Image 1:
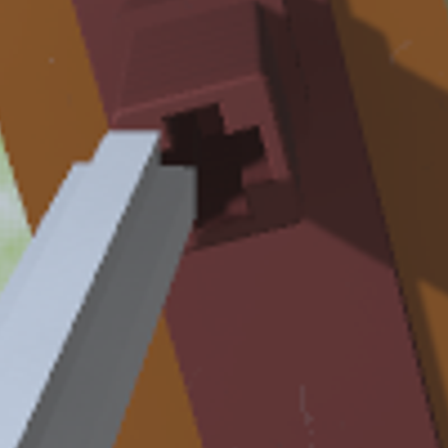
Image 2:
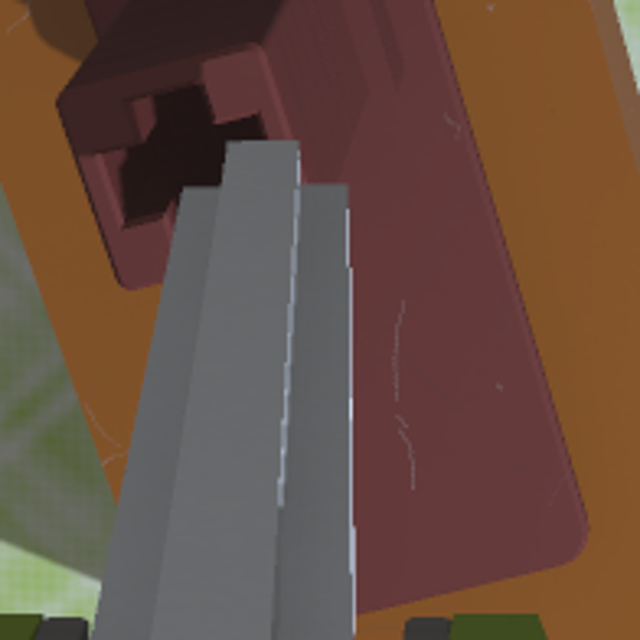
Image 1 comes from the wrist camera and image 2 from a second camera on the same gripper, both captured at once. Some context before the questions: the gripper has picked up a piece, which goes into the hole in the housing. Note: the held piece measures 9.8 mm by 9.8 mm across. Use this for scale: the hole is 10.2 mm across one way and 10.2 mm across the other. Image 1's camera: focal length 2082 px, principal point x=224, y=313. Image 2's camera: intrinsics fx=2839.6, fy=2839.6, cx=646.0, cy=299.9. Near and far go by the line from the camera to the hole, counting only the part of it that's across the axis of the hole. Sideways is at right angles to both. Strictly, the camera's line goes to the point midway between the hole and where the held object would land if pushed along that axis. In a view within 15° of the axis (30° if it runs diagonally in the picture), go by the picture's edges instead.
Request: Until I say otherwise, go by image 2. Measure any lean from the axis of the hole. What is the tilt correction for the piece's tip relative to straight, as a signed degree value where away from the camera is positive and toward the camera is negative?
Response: -5°
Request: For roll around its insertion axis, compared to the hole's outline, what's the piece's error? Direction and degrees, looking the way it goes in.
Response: Clockwise 15°
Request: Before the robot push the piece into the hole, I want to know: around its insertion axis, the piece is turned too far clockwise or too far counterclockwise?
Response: Too far clockwise
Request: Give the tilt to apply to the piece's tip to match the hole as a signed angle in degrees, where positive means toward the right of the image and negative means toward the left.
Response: +4°
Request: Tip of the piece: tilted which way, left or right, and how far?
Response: 4° to the left
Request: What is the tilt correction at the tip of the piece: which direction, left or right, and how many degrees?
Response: Right, 4°
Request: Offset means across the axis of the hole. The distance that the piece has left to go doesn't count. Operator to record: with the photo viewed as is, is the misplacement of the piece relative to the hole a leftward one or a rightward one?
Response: Rightward
